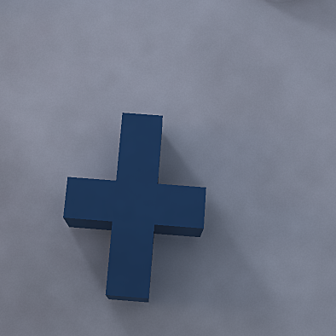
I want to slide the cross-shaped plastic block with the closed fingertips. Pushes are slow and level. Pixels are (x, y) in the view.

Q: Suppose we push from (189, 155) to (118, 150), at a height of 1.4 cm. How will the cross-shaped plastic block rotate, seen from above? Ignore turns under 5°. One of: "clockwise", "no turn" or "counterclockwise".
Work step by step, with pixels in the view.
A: In the view, it goes mostly left.
The center of mass is at (135, 207).
The push's line passes above the center of mass.
Pushing left, above the center of mass, turns it counterclockwise.
Answer: counterclockwise
